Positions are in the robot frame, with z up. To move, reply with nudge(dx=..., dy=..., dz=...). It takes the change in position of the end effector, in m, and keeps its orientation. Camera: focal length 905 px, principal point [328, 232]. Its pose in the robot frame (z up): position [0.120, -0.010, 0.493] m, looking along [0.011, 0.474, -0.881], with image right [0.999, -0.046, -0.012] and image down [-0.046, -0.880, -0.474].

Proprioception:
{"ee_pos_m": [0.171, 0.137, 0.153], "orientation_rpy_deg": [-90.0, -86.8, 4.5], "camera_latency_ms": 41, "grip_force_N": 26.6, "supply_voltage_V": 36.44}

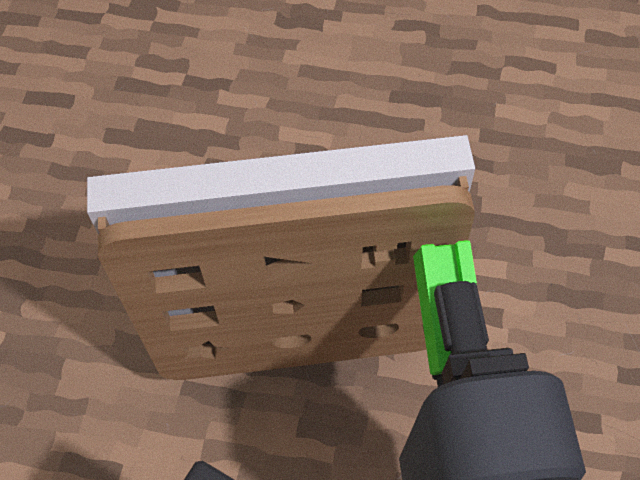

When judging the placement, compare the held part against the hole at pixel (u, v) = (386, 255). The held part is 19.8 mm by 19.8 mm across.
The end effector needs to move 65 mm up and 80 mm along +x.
nudge(dx=0.080, dy=0.000, dz=0.065)
